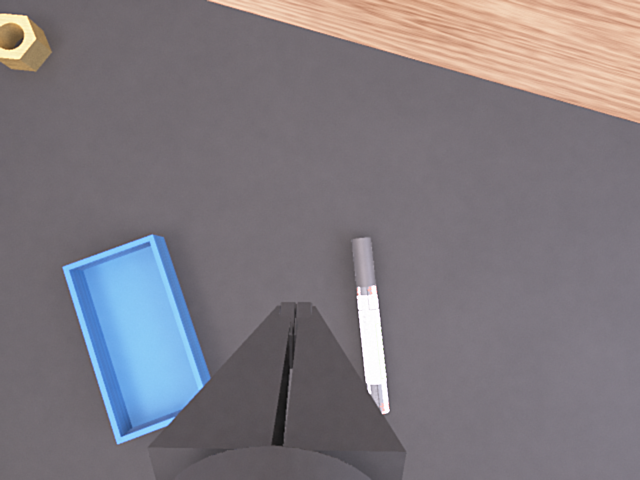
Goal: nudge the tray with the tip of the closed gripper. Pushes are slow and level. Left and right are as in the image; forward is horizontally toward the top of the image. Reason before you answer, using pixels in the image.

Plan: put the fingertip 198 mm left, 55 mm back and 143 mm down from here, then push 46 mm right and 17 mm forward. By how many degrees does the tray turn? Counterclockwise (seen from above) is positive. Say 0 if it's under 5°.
Center of mass: (144, 334)
Path: (58, 368) to (117, 346)
Looking along the push, its line passes 2 mm right of the center of mass.
That leaves almost no lever to turn it.
Answer: 0
